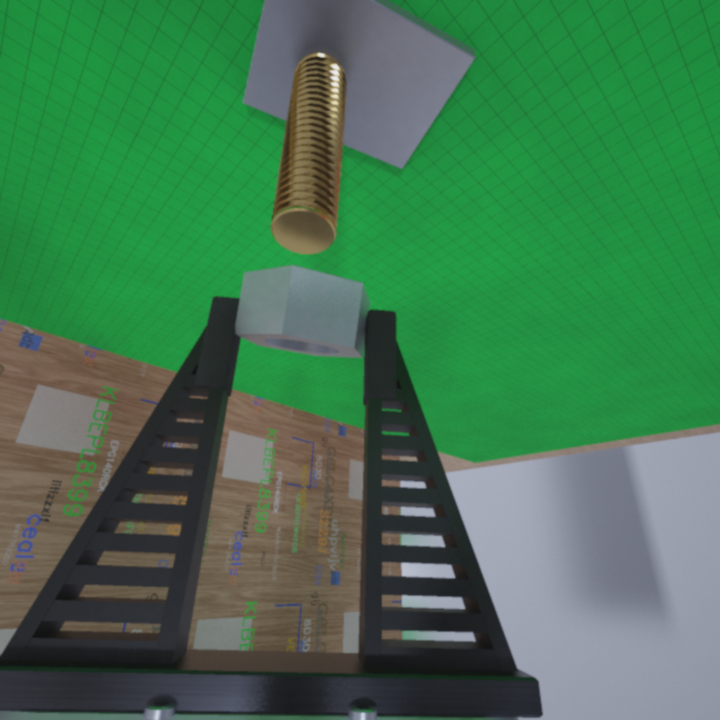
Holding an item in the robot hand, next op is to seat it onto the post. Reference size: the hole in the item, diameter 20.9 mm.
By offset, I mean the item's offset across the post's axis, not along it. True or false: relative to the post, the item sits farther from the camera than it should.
True
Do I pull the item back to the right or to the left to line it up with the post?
left
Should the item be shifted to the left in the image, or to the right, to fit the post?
It should be shifted to the left.
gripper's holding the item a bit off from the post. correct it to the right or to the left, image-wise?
to the left
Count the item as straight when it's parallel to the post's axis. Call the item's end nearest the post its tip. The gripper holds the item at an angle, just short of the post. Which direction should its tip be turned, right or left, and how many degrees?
Left, 2.7 degrees
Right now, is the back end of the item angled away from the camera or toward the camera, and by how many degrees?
Away from the camera, 20.0 degrees
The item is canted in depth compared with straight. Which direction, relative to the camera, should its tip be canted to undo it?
Away from the camera
